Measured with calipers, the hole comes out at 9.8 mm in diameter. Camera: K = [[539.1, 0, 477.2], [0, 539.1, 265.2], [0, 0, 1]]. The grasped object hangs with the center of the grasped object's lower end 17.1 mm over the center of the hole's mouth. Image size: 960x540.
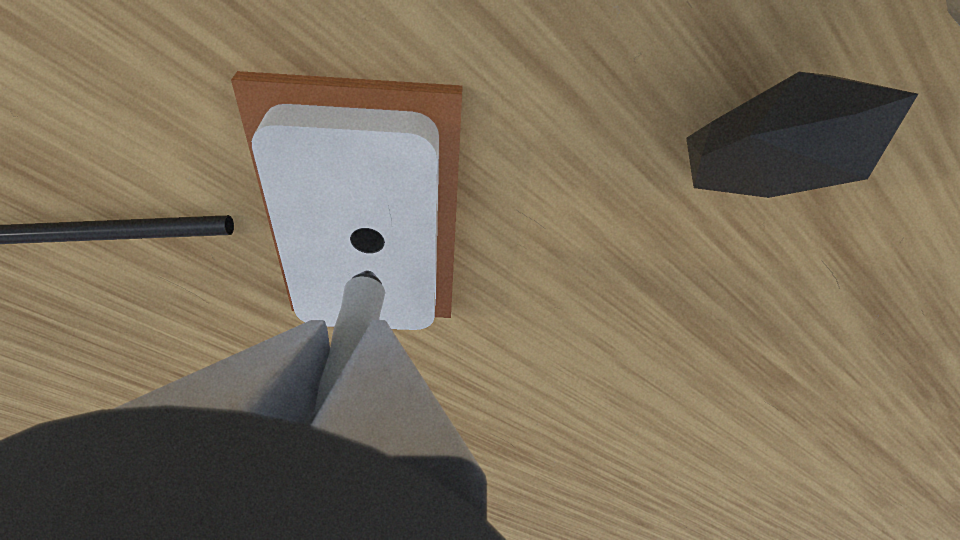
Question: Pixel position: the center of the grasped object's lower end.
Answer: (368, 276)
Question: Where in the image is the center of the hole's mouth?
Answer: (367, 240)
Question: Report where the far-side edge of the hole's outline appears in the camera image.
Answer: (365, 252)
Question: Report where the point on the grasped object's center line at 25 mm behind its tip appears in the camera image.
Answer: (353, 345)
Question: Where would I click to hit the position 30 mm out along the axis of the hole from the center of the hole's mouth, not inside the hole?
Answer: (350, 316)
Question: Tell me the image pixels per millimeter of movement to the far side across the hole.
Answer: 2.4
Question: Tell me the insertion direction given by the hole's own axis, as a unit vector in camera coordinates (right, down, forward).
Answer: [0.00, -0.70, 0.72]
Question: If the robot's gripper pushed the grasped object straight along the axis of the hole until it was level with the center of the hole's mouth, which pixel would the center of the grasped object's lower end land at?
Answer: (376, 235)
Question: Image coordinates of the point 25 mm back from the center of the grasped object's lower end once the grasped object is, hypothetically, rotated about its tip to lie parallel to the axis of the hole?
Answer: (353, 348)
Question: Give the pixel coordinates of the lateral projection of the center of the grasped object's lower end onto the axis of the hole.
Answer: (358, 281)
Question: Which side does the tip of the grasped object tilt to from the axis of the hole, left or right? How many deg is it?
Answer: 0°
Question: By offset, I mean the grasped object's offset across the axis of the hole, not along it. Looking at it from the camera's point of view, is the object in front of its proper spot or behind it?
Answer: front
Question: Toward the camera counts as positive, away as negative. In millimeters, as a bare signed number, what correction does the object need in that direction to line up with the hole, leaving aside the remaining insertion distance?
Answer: -2.9
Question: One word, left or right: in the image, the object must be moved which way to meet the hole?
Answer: left
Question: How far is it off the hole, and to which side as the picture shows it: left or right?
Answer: 2.3 mm to the right
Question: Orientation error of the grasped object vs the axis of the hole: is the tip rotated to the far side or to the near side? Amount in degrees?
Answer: far side, 2°
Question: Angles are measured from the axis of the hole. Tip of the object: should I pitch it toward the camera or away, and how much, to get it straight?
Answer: Toward, 2°
